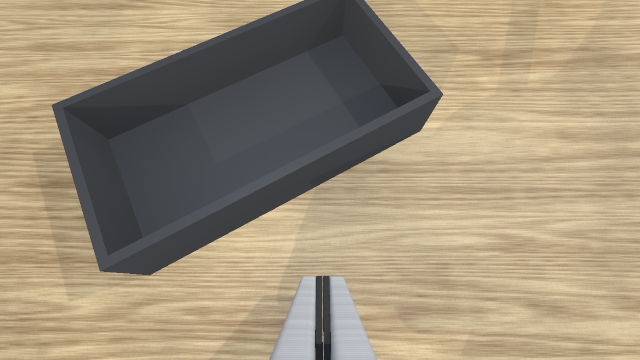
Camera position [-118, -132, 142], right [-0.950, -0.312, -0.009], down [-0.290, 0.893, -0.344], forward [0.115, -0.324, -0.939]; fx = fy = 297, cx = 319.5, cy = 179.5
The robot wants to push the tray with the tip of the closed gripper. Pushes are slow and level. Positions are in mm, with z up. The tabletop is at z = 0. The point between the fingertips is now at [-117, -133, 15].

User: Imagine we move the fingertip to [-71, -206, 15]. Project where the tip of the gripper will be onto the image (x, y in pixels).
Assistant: [280, 108]

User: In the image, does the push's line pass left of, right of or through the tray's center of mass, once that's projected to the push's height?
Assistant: Right of it

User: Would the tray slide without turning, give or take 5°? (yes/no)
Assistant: no
